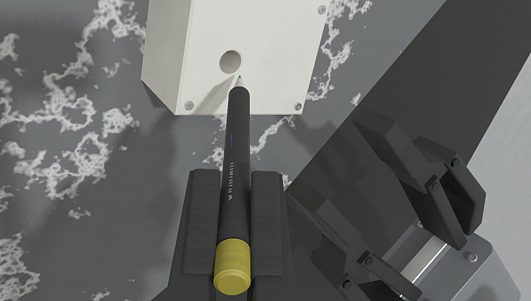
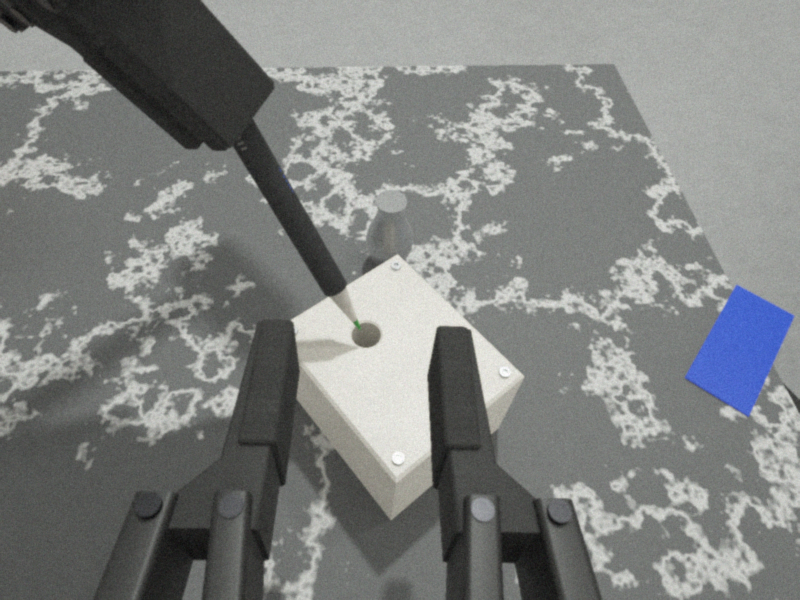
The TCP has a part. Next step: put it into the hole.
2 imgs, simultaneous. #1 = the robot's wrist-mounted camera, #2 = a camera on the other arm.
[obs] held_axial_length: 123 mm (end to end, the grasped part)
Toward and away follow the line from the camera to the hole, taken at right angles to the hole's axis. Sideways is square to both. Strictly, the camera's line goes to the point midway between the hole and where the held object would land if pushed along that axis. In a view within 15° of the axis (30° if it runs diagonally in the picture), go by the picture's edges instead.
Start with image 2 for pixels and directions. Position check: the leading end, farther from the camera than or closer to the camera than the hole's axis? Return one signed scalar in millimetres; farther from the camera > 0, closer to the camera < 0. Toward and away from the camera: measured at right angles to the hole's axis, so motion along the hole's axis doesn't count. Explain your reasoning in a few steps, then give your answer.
Image 2: leading end at (359, 329), hole at (366, 334)
Image 1: leading end at (239, 75), hole at (231, 62)
Let g be the gap along the axis, d the offset away from image 2's camera, and s the offset to the right in image 2
s ≈ -2.3 mm
In image 2 it looks 1.8 mm out along the axis: 0.51 g + 0.86 d + 0.01 s = 1.8
In image 1 it looks 6.6 mm out along the axis: 0.54 g - 0.83 d + 0.16 s = 6.6
Solving: g = 8.5 mm, d = -2.9 mm
=> -2.9

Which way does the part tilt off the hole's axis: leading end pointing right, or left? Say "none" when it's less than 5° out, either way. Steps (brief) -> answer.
Leading end at (359, 329)
50 mm back along its center line: (294, 219)
If it were straight, that would be at (357, 239)
The difference has a component of 65.1 px left
At about 3.32 px/mm, that's 65.1 / 3.32 = 19.6 mm
Its rear end leans asin(19.6 / 50) = 23° that way, so its leading end points right
=> Right

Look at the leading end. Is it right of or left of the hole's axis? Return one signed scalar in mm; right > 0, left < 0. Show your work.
Leading end at (359, 329), hole at (366, 334)
Gap along the axis ≈ 8.4 mm
Pushed straight in, it lands at (360, 340)
Its miss has a component of 6.0 px left
Scale that way ≈ 2.63 px/mm
Offset = 6.0 / 2.63 = 2.3 mm
=> -2.3

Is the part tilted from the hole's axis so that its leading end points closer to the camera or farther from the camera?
Closer
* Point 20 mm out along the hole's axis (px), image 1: (252, 76)
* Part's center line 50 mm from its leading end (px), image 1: (237, 131)
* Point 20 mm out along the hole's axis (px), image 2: (365, 304)
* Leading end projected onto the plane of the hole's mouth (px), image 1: (231, 70)

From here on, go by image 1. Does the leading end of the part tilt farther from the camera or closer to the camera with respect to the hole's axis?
Farther

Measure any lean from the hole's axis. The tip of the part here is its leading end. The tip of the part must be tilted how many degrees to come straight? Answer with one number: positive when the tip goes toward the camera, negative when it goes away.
+22°

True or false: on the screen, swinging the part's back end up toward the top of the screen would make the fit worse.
False
